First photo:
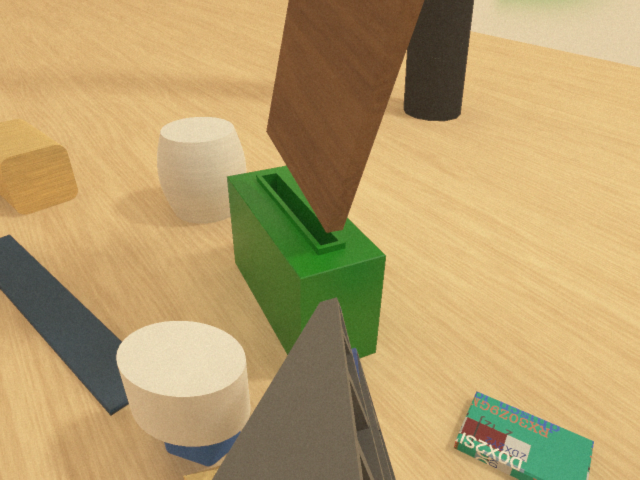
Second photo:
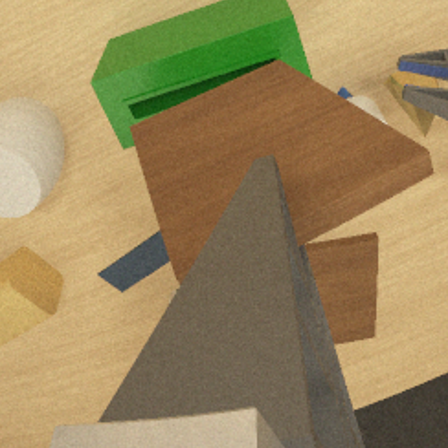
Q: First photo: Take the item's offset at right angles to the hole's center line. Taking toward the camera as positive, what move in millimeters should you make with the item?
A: -1.8 mm
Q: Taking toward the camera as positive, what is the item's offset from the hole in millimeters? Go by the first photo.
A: 1.8 mm
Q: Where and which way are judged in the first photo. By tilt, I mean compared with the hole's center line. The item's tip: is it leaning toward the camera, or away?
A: away
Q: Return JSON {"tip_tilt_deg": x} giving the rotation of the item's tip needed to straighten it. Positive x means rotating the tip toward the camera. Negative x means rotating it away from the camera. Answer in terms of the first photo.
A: {"tip_tilt_deg": 12}
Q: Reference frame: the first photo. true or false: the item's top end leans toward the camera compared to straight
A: true
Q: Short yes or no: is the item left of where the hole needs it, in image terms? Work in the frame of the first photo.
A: No
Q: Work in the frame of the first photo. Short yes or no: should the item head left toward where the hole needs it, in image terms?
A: Yes
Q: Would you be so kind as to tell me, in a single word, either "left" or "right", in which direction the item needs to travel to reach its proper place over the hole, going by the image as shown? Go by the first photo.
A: left
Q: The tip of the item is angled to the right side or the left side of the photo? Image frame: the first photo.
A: It is angled to the left side.
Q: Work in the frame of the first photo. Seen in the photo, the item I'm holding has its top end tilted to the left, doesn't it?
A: No
